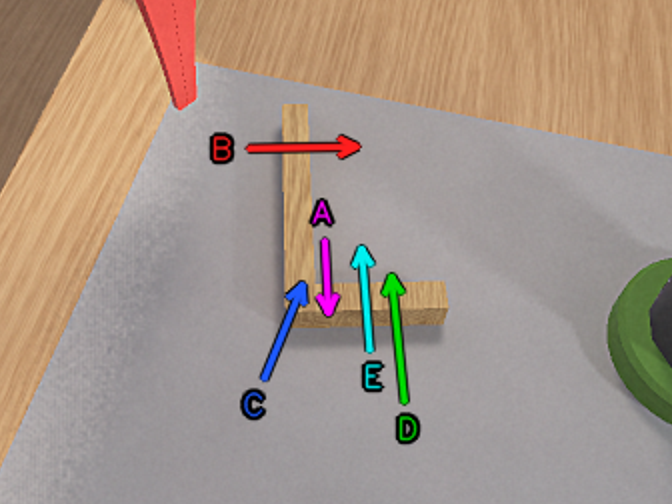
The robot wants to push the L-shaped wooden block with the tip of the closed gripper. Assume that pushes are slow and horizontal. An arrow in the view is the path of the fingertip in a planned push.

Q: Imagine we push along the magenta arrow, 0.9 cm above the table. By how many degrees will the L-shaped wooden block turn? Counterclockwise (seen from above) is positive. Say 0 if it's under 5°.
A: 0
